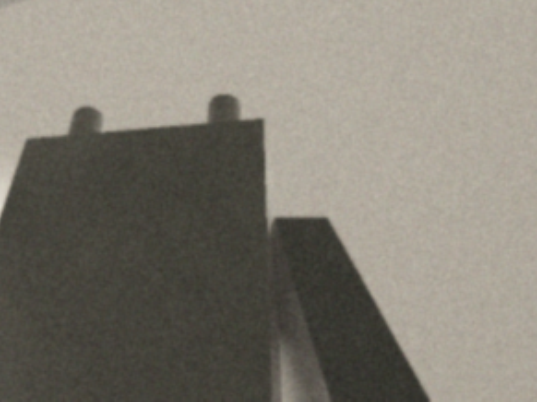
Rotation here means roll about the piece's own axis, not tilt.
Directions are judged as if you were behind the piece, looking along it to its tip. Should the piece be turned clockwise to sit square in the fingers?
Yes
